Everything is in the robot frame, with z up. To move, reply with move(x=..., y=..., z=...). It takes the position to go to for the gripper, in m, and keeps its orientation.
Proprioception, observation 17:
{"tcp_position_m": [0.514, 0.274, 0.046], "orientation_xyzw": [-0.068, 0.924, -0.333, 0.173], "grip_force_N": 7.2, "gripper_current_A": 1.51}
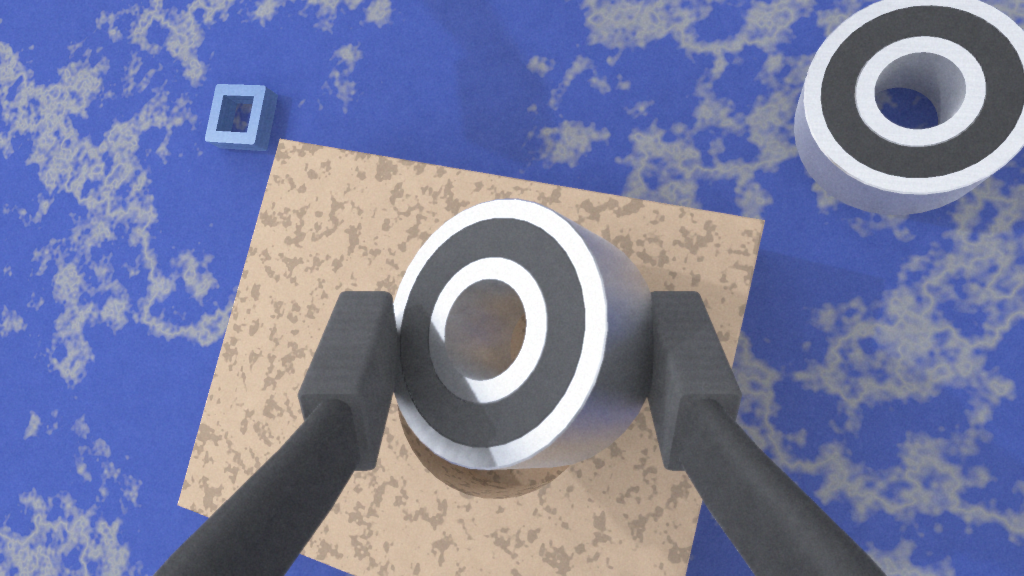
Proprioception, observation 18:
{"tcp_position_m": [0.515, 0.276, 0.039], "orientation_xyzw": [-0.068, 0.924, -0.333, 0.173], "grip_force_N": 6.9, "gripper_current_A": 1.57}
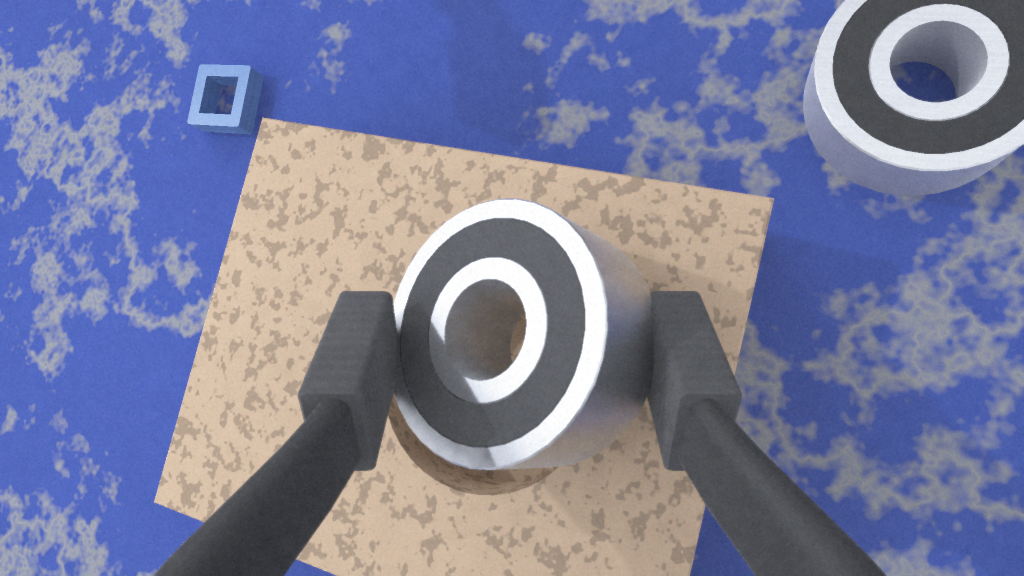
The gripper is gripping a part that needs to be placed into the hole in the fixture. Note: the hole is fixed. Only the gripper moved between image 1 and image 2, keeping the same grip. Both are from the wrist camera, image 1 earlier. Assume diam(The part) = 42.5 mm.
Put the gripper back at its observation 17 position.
move(x=0.514, y=0.274, z=0.046)
